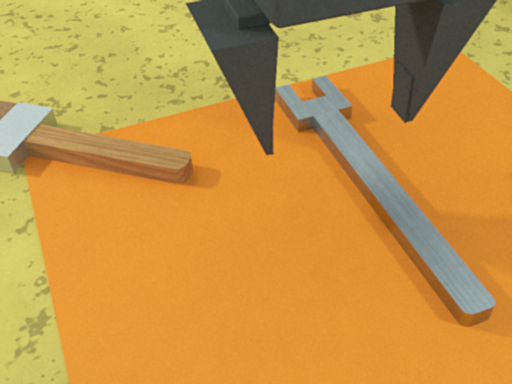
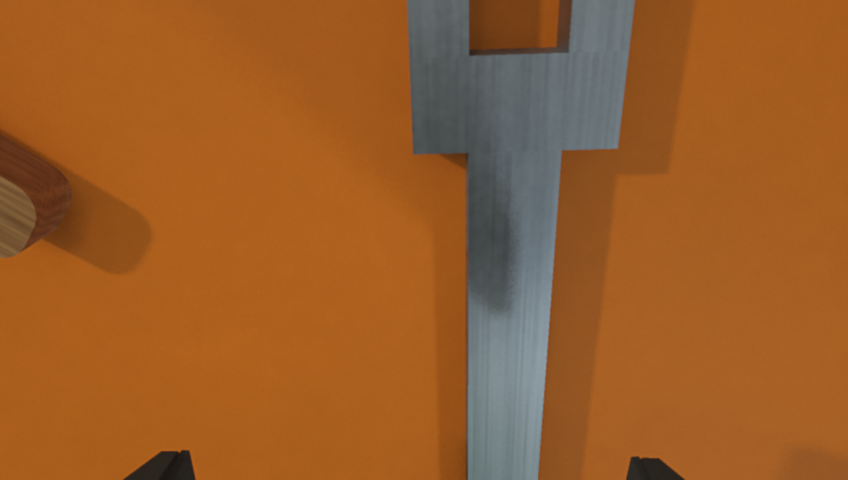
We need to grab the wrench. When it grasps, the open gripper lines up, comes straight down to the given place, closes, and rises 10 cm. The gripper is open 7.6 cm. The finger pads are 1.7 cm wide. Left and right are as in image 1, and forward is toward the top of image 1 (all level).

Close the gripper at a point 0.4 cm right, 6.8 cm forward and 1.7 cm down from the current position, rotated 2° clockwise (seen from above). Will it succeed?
No
